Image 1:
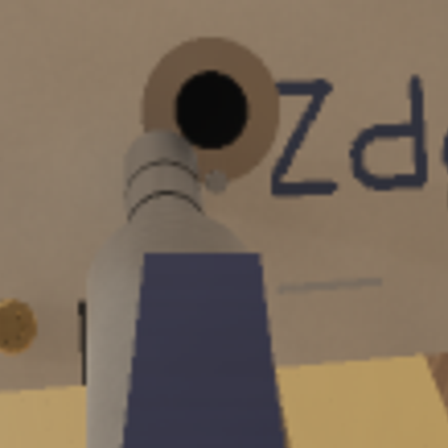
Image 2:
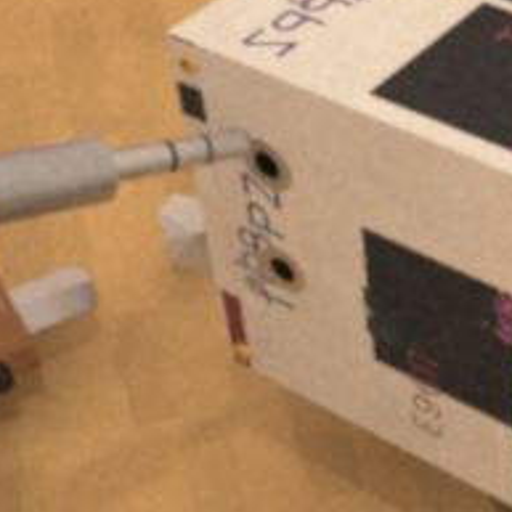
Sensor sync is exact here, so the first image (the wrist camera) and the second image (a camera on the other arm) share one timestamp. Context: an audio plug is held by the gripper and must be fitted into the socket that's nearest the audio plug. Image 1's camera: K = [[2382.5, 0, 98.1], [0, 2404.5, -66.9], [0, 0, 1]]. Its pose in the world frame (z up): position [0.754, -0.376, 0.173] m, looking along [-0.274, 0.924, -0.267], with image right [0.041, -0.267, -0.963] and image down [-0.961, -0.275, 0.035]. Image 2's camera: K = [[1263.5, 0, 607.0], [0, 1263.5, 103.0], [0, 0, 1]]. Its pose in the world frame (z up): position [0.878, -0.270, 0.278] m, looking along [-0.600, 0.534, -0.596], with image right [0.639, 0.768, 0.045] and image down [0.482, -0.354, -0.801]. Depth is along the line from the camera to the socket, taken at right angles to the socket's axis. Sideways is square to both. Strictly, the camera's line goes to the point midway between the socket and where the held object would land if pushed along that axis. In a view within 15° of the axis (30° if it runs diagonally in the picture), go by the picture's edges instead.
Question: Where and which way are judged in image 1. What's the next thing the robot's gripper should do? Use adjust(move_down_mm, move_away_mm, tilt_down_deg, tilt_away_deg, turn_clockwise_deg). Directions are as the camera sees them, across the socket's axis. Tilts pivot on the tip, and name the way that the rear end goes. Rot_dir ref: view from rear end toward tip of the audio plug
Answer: adjust(-4.4, 5.0, -18, 15, 0)
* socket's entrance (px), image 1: (211, 110)
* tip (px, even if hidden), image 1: (160, 161)
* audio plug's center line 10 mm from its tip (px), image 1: (164, 201)
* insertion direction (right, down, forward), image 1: [-0.26, 0.08, 0.96]
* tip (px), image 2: (245, 141)
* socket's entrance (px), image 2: (267, 165)
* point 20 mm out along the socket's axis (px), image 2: (197, 220)
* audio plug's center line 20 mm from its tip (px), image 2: (152, 159)
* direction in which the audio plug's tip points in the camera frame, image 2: [0.70, -0.15, 0.70]
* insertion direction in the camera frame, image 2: [0.49, -0.50, 0.71]
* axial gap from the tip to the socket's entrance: 1 mm
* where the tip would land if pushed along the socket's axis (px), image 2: (248, 138)
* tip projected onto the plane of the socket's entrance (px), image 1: (157, 161)
